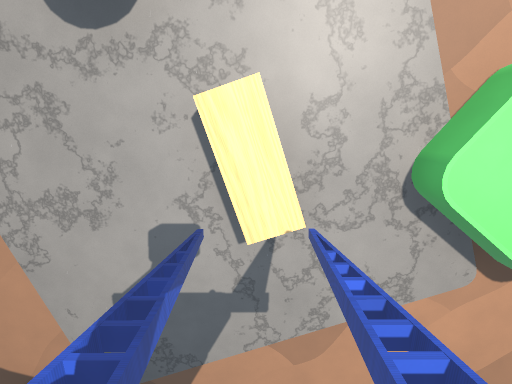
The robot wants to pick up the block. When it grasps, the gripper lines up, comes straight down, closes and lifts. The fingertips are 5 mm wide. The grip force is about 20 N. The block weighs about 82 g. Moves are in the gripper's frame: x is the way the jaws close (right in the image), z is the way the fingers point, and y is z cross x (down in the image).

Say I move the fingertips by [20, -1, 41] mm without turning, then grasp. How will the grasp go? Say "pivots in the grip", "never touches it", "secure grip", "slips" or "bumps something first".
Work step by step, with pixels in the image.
Open fingertips: [243, 209] and [325, 209]
Their height above the table: 23 mm
Way in: a finger hits the block at [242, 209].
Answer: bumps something first
